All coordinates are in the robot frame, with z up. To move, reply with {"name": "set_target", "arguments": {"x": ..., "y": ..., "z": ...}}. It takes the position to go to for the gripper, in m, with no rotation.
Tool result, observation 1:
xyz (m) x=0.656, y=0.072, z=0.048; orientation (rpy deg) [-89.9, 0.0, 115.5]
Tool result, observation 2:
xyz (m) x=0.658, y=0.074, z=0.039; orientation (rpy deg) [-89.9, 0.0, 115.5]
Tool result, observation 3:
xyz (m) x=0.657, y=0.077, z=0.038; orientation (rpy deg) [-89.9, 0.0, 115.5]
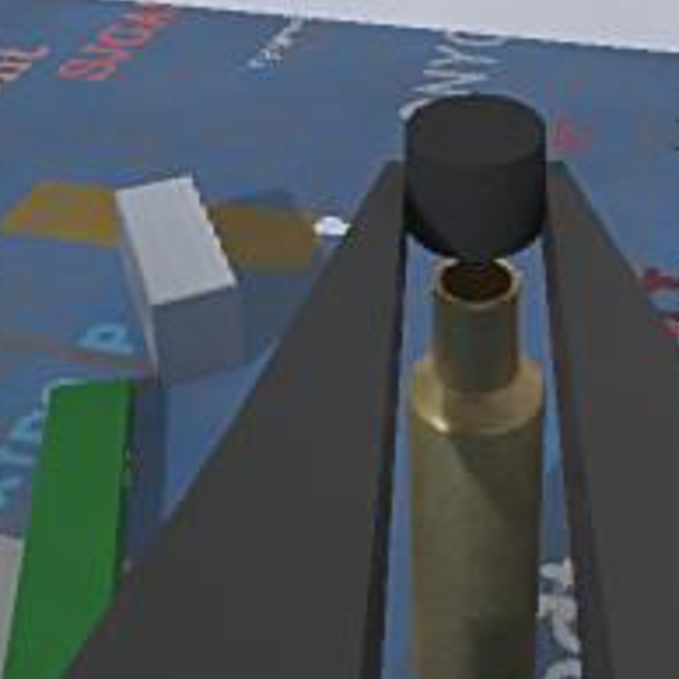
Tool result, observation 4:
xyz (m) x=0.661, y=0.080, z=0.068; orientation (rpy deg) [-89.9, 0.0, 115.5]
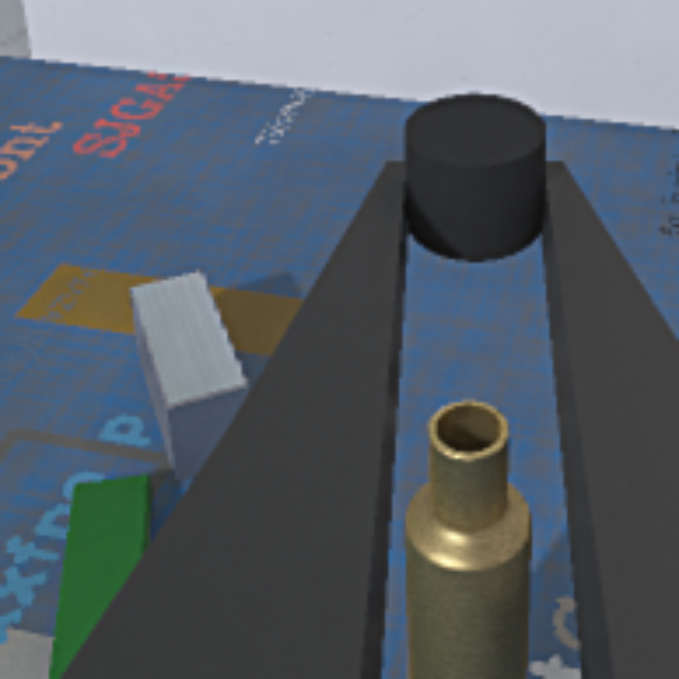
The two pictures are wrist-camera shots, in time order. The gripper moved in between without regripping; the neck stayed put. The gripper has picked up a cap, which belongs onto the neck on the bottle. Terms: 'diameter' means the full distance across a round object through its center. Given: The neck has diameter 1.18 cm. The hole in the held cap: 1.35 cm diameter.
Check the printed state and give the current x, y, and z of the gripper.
x=0.661, y=0.080, z=0.068

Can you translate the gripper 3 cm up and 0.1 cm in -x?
{"name": "set_target", "arguments": {"x": 0.660, "y": 0.080, "z": 0.098}}
